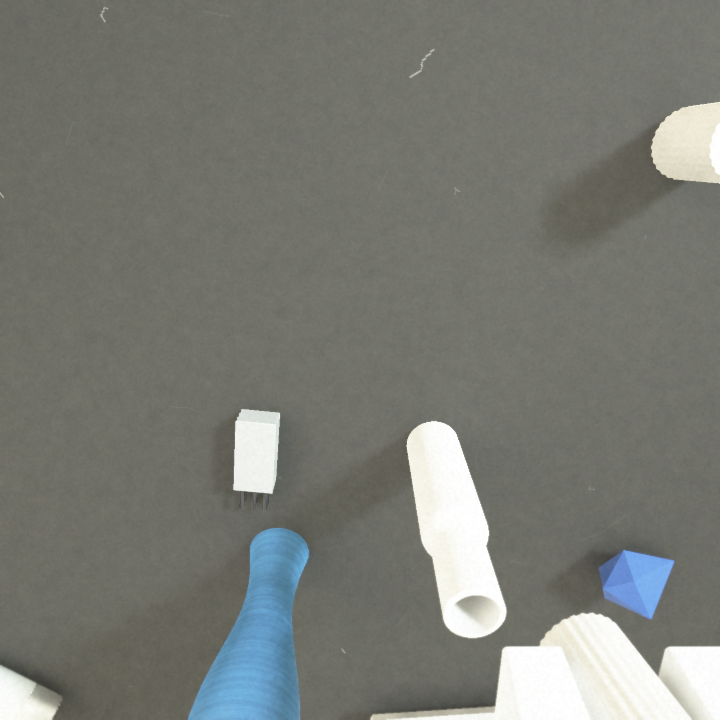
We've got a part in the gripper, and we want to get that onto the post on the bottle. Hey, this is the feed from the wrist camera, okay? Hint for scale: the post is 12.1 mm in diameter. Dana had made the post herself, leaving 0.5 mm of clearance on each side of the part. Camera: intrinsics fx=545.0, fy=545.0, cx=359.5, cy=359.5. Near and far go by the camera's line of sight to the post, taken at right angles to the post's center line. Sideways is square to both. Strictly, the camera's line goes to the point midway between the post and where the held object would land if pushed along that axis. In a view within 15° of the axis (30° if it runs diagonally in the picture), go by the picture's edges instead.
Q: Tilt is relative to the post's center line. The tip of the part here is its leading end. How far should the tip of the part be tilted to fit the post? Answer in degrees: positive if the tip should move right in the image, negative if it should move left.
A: +9°

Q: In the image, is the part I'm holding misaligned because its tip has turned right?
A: No

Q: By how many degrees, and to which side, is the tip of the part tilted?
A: 9° to the left

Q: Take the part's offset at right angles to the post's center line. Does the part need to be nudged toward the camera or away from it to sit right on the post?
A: Toward it

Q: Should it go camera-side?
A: Yes.

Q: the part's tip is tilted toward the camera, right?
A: no

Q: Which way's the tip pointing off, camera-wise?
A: Away from the camera.

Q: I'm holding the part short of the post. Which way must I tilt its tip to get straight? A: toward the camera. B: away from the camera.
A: A

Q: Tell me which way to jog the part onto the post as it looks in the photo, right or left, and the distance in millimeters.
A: Left, 16.3 millimeters
